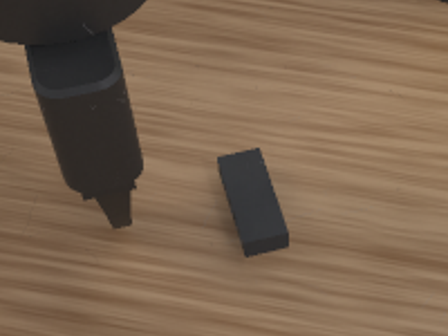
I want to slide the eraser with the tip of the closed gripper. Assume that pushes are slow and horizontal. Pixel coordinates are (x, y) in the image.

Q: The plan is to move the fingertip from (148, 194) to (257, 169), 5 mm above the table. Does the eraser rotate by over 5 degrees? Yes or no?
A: Yes
